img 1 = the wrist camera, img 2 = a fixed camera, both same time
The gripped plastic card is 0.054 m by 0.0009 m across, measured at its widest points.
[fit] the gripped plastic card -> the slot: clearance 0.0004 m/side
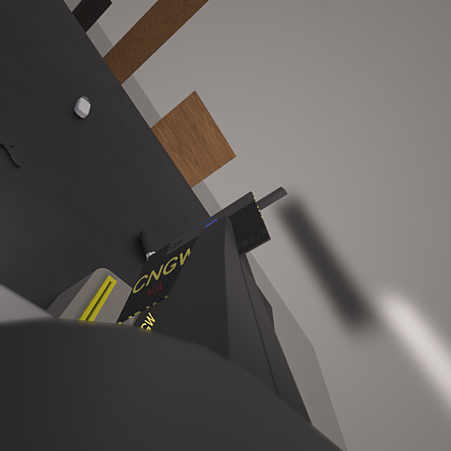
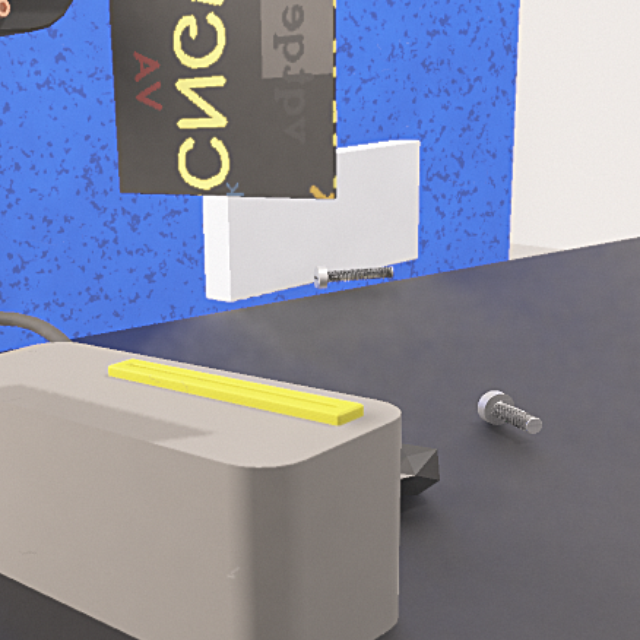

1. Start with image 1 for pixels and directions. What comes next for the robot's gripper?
It's lined up and straight, so slide it straight in.
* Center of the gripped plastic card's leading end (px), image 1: [134, 285]
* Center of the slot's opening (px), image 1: [92, 311]
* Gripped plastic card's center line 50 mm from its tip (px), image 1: [201, 244]
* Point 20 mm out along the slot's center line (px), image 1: [114, 297]
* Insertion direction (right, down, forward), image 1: [-0.82, 0.51, 0.25]
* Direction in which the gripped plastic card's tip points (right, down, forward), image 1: [-0.82, 0.51, 0.25]
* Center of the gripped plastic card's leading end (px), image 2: [217, 196]
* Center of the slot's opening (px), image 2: [223, 382]
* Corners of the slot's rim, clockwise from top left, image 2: [129, 365], [134, 363], [337, 404], [331, 406]
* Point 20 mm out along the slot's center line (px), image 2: [220, 286]
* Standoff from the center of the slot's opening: 38 mm
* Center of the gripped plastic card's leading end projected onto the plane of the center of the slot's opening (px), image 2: [223, 382]
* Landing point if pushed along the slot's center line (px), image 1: [92, 311]
